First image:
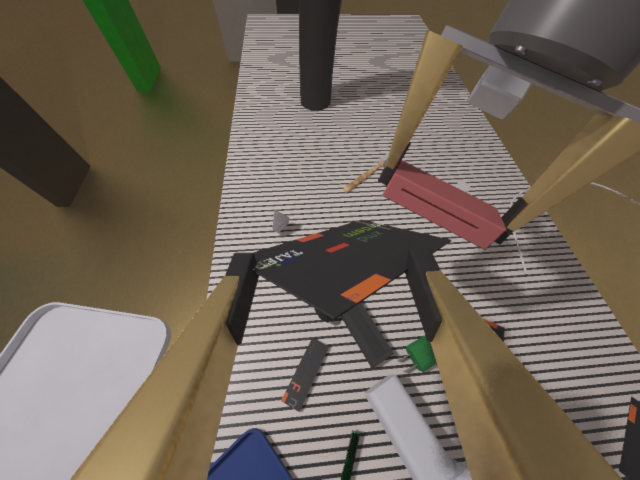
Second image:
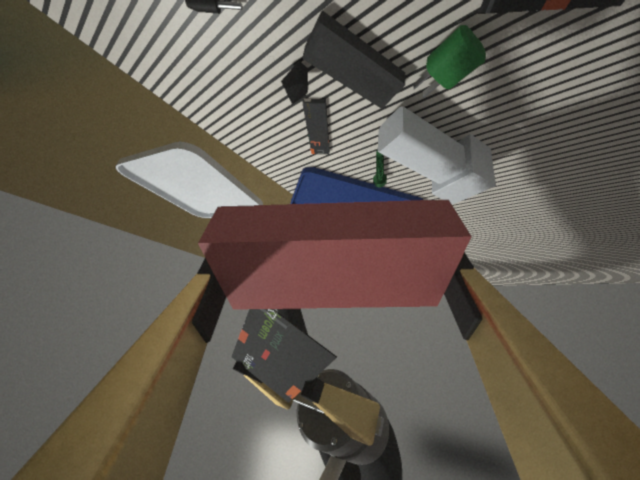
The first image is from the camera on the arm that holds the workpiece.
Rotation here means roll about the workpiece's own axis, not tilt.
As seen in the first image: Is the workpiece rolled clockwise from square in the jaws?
Yes

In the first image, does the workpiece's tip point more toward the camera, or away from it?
Away

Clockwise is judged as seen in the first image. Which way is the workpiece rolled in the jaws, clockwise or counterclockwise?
Clockwise

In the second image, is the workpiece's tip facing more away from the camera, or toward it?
Toward
